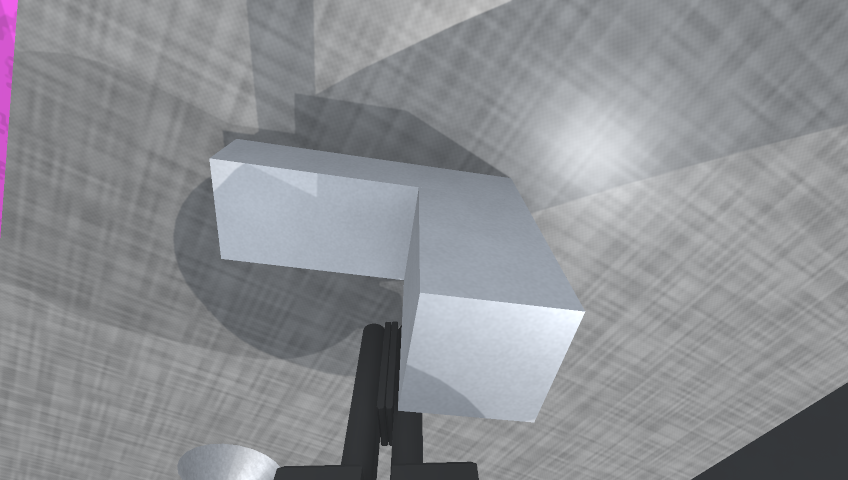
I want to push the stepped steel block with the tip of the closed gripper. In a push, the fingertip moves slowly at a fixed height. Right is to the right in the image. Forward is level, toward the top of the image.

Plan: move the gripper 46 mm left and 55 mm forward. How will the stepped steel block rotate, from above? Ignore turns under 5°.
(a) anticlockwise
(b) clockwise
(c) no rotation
b

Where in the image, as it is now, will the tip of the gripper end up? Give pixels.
(203, 179)

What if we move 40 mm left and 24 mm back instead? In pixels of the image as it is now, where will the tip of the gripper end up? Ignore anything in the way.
(281, 391)

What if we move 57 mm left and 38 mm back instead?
(243, 418)
